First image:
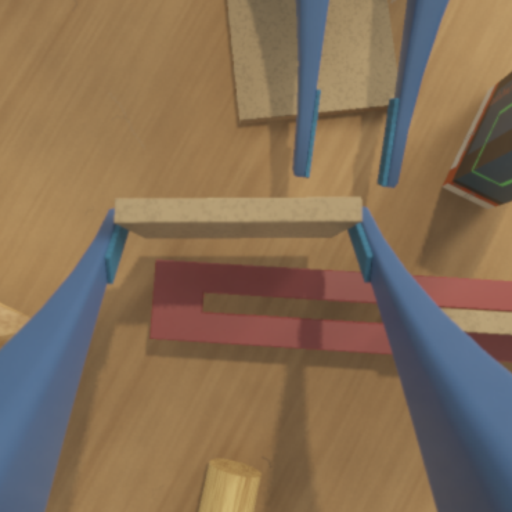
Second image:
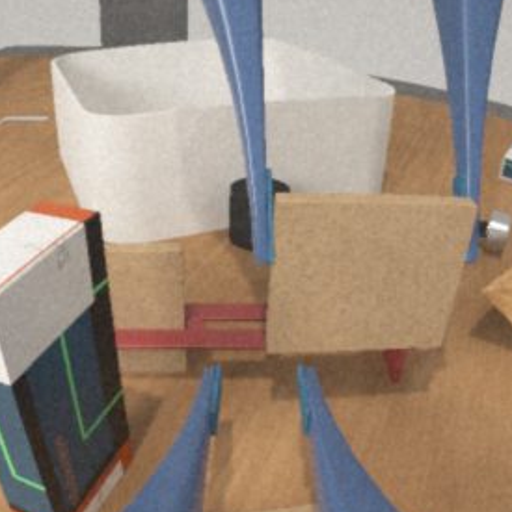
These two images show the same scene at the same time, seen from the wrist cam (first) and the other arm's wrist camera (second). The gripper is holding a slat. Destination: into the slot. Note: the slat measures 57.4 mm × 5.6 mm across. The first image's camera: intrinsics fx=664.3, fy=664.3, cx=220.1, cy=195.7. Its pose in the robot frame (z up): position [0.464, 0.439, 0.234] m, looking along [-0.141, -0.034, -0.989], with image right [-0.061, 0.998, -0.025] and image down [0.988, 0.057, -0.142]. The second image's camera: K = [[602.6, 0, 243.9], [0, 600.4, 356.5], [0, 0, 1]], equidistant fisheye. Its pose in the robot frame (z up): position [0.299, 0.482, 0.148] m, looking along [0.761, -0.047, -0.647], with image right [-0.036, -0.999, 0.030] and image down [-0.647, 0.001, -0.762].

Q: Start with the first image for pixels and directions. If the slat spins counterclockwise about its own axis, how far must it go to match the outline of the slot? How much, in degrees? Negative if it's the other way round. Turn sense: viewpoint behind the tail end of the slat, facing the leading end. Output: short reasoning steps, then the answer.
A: Across its leading end, its midline runs from (145, 229) to (331, 228)
Matched to the slot, that would run from (145, 223) to (331, 234)
So it's rolled about 4° counterclockwise
Final answer: -4

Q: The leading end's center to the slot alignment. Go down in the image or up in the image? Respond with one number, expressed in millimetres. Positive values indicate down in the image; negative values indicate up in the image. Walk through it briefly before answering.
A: Leading end at (238, 229), slot at (294, 308)
Gap along the axis ≈ 8.9 mm
Pushed straight in, it lands at (238, 231)
Its miss has a component of 76.2 px up in the image
Scale that way ≈ 3.15 px/mm
Offset = 76.2 / 3.15 = 24.2 mm
Final answer: 24.2

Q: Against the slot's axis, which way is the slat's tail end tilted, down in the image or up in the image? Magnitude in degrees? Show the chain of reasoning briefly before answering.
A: Leading end at (238, 229)
50 mm back along its center line: (237, 210)
If it were straight, that would be at (238, 209)
The difference has a component of 1.3 px down in the image
At about 4.24 px/mm, that's 1.3 / 4.24 = 0.3 mm
Its tail end leans asin(0.3 / 50) = 0° that way
Final answer: 0°
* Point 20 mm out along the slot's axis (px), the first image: (300, 309)
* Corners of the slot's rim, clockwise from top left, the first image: (203, 292), (386, 304), (385, 323), (202, 311)
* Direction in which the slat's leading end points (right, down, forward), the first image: [0.03, 0.14, 0.99]
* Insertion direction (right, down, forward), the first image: [0.03, 0.14, 0.99]
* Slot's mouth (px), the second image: (287, 323)
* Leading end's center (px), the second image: (355, 345)
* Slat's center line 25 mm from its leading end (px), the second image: (367, 279)
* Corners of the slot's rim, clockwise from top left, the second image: (205, 318), (365, 319), (368, 329), (205, 328)
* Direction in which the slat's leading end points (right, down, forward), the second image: [-0.03, 0.77, 0.64]
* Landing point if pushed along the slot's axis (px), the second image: (351, 366)

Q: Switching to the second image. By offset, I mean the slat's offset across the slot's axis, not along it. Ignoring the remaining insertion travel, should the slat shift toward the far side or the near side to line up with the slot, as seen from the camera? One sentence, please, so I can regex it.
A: It should shift toward the far side.

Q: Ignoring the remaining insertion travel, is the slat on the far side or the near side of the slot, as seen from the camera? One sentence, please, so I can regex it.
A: It is on the near side.
